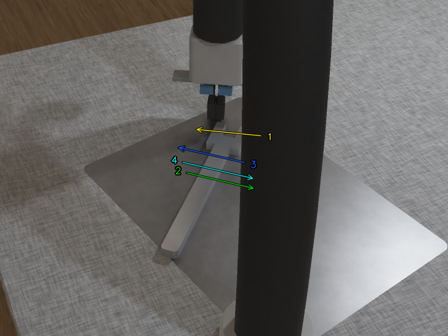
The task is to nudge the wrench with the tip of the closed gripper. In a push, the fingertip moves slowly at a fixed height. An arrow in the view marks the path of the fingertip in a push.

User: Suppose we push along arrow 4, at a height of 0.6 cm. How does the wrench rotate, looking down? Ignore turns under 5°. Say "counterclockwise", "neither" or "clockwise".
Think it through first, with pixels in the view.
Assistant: The push goes from (182, 162) to (252, 178).
In the view, it goes mostly right.
The center of mass is at (206, 179).
The push's line passes above the center of mass.
Pushing right, above the center of mass, turns it clockwise.
Answer: clockwise
